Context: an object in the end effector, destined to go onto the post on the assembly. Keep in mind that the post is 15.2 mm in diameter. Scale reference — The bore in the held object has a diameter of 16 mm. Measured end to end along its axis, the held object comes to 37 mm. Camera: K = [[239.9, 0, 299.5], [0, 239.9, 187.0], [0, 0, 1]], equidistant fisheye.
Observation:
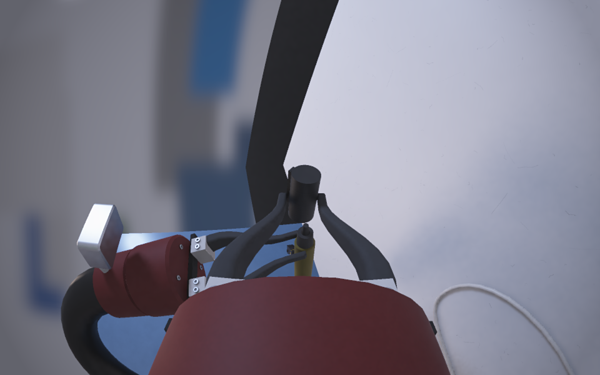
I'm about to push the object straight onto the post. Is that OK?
Not yet. Tilt the object's rear end 4° left, pivoting on its leading end. Move the object 4 mm right and 8 mm to the far side. Then slide it straight on.
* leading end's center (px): (301, 213)
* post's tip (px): (305, 225)
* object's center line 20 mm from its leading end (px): (303, 193)
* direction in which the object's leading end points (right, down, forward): [-0.09, 0.74, 0.67]
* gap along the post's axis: 23 mm
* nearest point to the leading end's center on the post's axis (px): (307, 205)
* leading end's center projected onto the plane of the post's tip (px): (300, 233)
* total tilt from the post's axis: 4°
